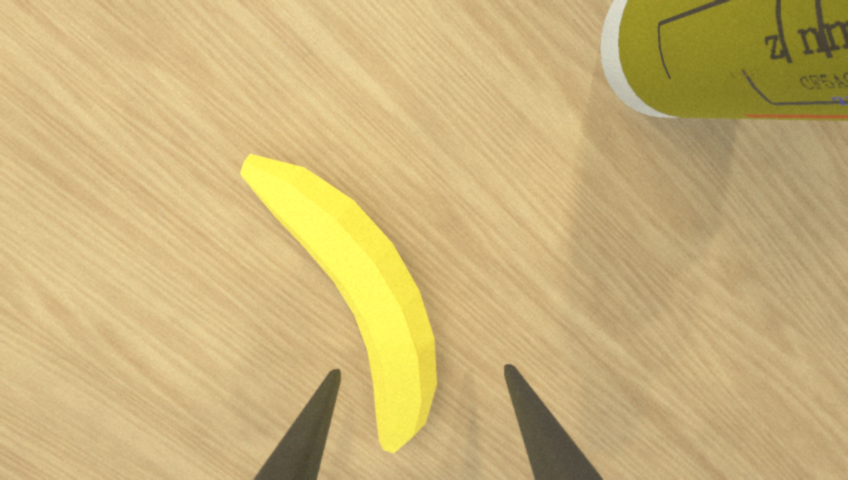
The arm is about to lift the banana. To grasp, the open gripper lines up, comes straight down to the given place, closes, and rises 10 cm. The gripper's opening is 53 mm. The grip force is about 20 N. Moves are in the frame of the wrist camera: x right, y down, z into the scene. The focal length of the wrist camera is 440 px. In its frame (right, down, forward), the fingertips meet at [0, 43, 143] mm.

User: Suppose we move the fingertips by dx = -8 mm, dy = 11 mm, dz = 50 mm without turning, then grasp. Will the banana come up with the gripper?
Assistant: Yes

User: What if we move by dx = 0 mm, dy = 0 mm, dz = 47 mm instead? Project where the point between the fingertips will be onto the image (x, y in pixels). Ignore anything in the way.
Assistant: [422, 339]

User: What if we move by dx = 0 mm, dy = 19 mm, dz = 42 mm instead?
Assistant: [422, 388]

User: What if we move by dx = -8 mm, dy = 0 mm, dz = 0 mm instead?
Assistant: [398, 372]

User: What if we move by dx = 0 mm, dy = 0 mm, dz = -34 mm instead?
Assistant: [422, 413]
